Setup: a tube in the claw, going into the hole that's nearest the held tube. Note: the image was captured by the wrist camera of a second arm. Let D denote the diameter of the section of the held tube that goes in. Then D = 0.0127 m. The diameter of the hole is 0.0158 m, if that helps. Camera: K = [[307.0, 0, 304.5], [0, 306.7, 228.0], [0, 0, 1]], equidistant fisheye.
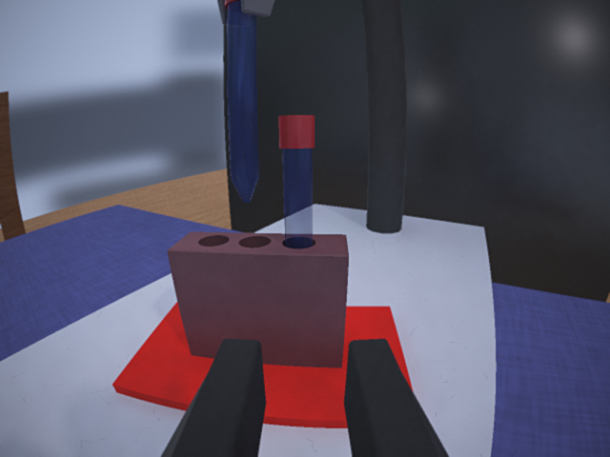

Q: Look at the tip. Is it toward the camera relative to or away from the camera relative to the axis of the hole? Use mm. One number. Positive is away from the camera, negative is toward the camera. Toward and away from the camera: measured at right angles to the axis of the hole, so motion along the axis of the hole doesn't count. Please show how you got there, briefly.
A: Tip at (246, 201), hole at (254, 241)
Gap along the axis ≈ 20.2 mm
Pushed straight in, it lands at (249, 242)
Its miss has a component of 0.9 px toward the camera
Scale that way ≈ 0.74 px/mm
Offset = 0.9 / 0.74 = 1.2 mm
Answer: -1.2
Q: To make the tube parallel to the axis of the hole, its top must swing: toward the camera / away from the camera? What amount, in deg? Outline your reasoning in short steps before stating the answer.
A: If it were straight, the tube would be seen about 77° from end-on
It's seen about 77° from end-on
Its top leans 77 - 77 = 0°
Answer: 0°
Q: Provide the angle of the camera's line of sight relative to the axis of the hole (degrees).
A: 69
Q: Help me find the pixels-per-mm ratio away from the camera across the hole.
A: 0.7
